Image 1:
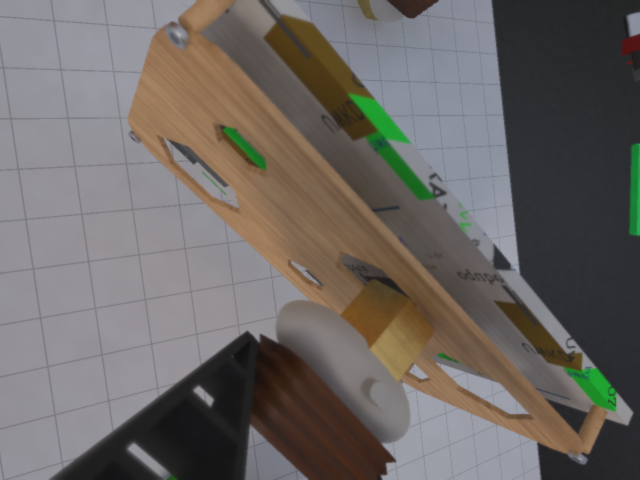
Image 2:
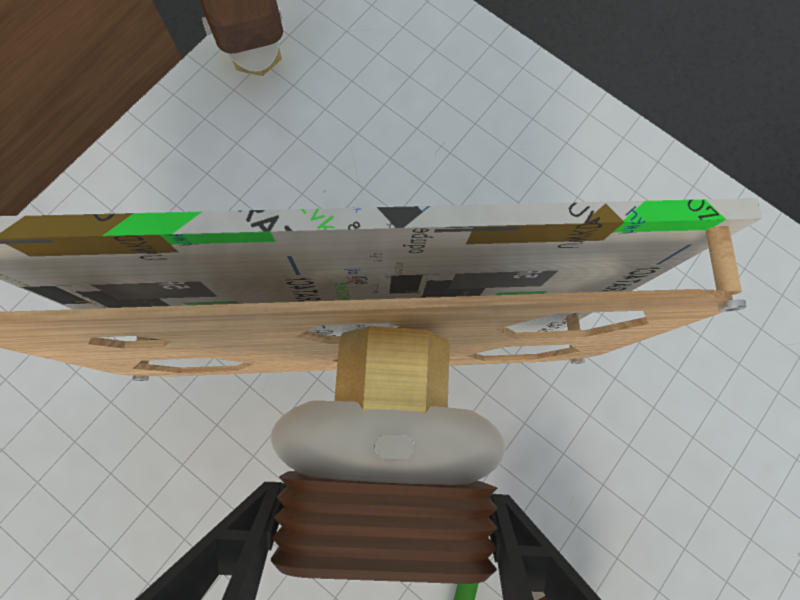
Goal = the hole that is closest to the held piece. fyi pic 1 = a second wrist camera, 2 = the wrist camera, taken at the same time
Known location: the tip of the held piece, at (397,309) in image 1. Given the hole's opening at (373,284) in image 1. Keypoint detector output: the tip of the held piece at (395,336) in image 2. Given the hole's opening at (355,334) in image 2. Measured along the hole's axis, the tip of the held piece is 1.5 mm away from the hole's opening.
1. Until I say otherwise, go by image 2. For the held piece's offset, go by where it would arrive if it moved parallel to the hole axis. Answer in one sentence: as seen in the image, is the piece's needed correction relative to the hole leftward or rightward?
Its needed correction is leftward.
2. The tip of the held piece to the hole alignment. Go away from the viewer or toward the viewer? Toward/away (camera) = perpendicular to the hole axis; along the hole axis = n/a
Away
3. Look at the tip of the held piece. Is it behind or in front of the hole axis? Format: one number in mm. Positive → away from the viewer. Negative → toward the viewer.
-3.7
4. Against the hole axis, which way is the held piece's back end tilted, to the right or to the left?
Left
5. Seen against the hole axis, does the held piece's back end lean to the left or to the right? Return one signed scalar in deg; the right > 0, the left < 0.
-6
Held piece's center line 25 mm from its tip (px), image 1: (348,369)
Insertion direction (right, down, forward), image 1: [0.59, -0.74, 0.31]
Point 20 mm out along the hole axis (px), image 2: (357,411)
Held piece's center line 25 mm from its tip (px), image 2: (389,435)
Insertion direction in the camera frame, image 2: [-0.04, -0.97, 0.23]
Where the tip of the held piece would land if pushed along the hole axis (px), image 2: (395,330)
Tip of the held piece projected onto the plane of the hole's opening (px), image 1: (400,305)
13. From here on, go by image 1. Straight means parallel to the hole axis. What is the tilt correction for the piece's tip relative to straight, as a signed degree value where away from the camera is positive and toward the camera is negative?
-3°
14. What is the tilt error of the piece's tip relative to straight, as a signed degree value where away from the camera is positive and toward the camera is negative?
+3°
